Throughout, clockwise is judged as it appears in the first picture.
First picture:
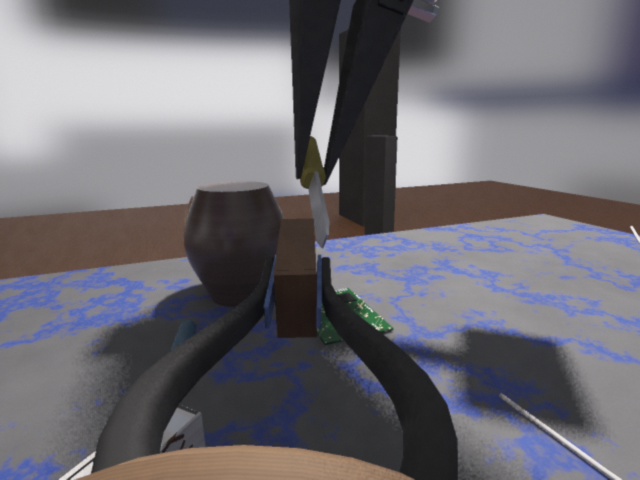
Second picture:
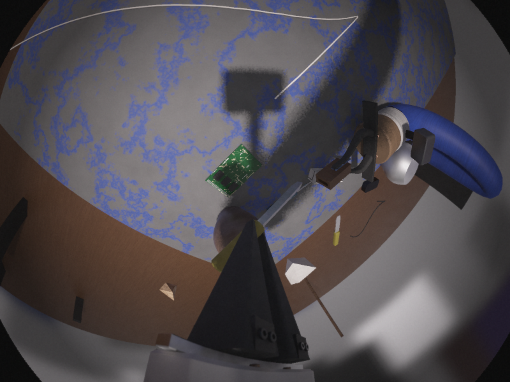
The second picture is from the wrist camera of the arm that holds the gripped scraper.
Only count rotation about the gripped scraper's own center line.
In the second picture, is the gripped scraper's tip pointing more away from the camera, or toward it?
away
